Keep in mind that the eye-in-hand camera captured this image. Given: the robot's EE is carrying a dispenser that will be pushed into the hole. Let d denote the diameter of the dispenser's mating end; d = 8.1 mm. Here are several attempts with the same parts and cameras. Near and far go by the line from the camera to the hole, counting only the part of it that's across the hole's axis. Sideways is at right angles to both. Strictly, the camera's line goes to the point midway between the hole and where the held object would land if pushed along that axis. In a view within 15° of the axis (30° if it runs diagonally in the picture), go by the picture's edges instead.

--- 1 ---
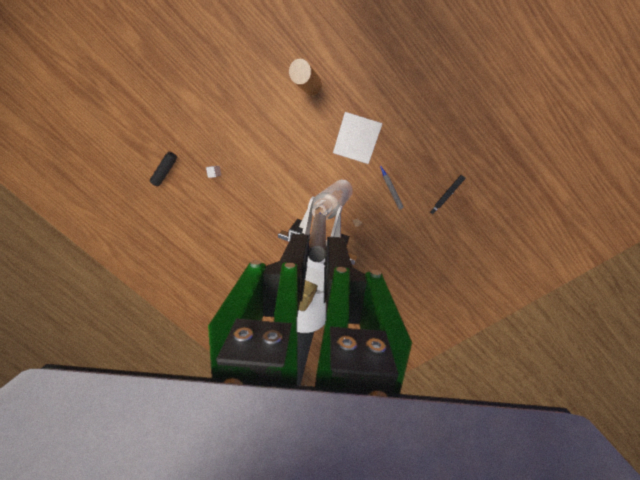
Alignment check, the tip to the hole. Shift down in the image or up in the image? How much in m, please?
up, 0.0003 m
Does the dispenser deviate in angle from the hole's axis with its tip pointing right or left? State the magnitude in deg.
left, 13.6°
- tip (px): (320, 213)
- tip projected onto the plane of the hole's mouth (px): (320, 212)

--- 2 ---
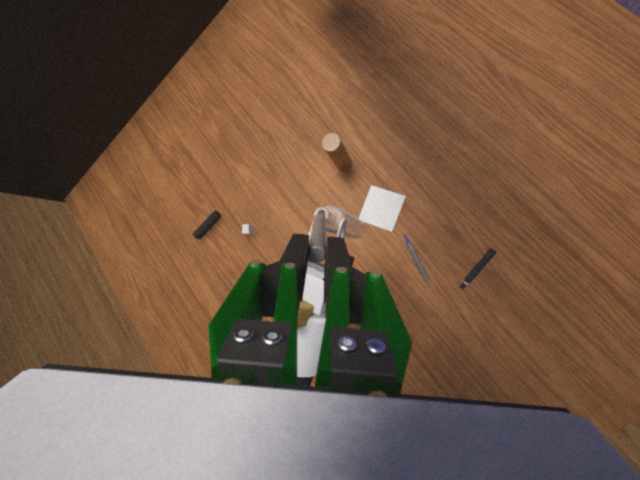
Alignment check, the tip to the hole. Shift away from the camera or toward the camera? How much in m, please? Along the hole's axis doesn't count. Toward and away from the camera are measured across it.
away, 0.0021 m
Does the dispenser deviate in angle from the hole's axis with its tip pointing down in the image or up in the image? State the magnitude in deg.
up, 15.0°
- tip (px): (320, 213)
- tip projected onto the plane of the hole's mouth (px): (323, 214)

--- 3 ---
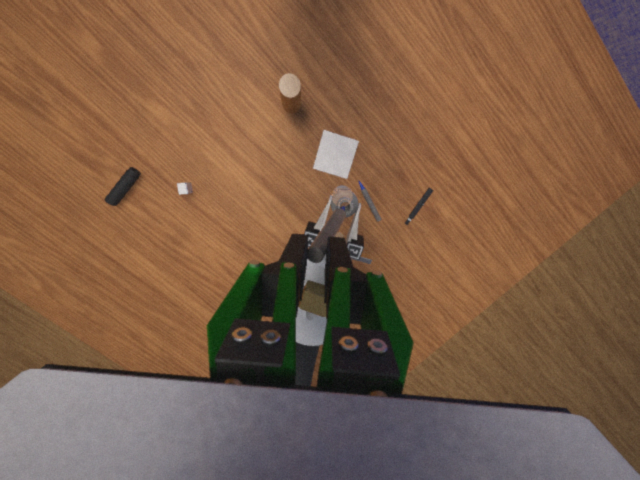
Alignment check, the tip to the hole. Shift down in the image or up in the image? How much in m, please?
down, 0.0007 m
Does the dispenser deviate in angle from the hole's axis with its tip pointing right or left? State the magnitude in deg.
right, 12.5°
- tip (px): (344, 206)
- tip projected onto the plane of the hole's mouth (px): (343, 206)

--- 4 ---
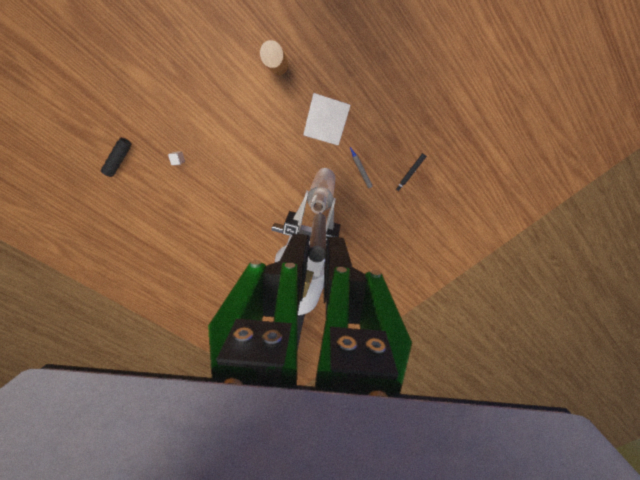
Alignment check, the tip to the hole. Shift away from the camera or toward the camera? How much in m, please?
away, 0.0018 m
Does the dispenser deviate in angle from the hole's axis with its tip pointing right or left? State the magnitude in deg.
left, 1.9°
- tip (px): (320, 213)
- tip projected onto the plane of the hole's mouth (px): (321, 206)

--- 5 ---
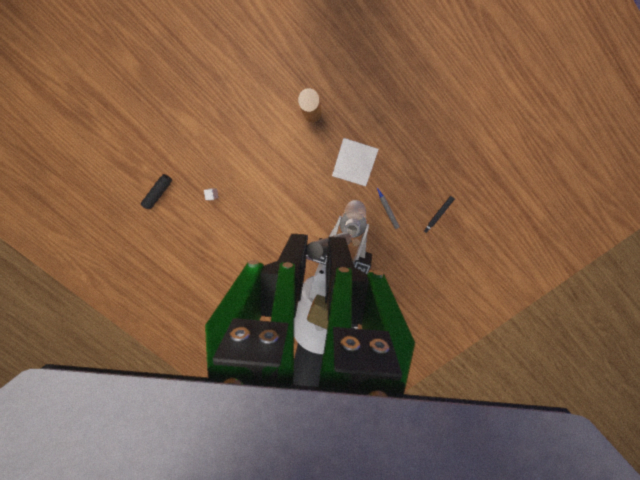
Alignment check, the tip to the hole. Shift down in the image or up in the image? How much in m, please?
up, 0.0034 m
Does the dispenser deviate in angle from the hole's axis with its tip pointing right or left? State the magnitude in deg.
right, 11.5°
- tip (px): (350, 236)
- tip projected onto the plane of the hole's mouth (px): (351, 233)
